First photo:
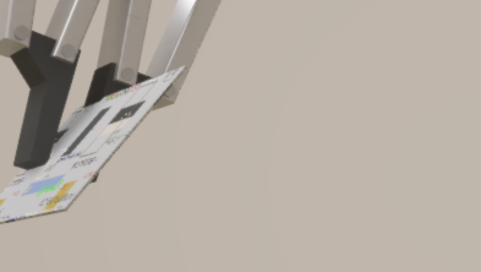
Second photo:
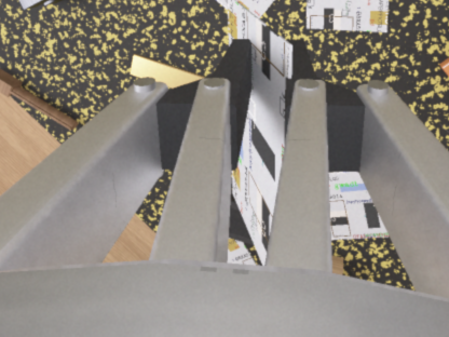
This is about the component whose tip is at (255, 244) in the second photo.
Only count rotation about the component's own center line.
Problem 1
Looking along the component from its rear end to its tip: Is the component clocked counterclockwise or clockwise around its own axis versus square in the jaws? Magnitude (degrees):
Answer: 23.5 deg counterclockwise
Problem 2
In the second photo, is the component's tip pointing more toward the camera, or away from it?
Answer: away
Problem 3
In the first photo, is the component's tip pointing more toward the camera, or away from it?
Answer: toward
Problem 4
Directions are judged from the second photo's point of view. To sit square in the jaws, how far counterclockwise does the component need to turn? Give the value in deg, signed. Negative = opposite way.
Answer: -23.5
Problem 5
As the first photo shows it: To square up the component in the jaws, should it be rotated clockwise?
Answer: no
